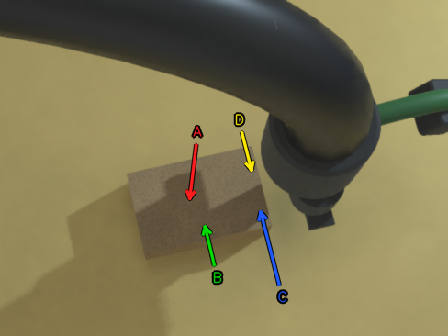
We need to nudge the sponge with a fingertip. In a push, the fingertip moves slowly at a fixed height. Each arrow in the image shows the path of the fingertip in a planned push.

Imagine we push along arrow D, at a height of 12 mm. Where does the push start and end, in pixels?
From [241, 132] to [251, 169]

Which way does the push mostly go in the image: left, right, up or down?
down

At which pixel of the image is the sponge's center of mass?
[198, 203]

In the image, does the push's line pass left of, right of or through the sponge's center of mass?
Right of it

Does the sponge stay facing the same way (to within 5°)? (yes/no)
no
